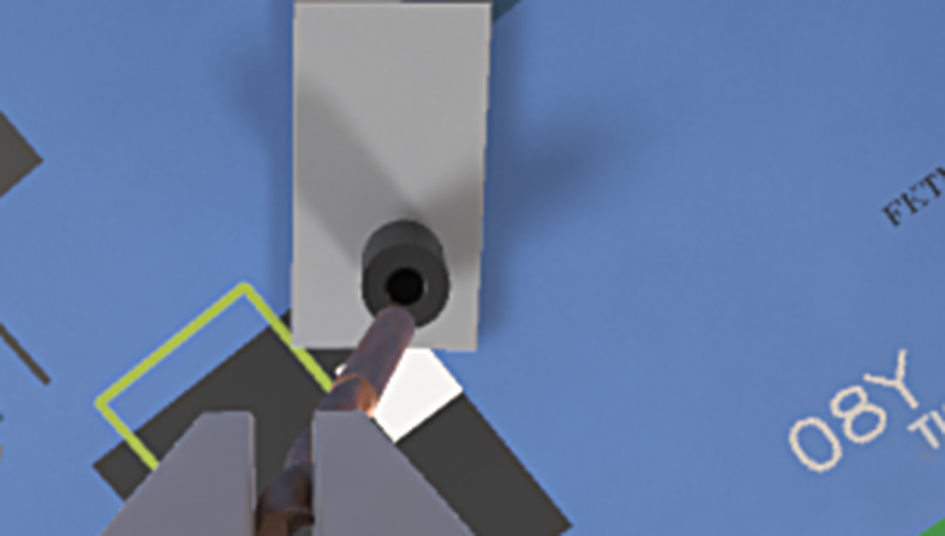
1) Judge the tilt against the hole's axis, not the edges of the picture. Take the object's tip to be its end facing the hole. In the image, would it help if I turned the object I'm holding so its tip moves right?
No
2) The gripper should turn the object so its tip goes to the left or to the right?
So the tip goes to the left.
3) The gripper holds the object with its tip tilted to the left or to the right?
The tip is tilted to the right.
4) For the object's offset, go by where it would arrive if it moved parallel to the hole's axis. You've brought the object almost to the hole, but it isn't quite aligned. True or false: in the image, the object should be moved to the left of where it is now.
False
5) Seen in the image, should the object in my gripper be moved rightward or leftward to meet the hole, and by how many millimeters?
Rightward, 3 mm
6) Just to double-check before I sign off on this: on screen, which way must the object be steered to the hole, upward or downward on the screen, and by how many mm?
Downward, 8 mm
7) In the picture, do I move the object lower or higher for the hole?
Move it lower in the picture.
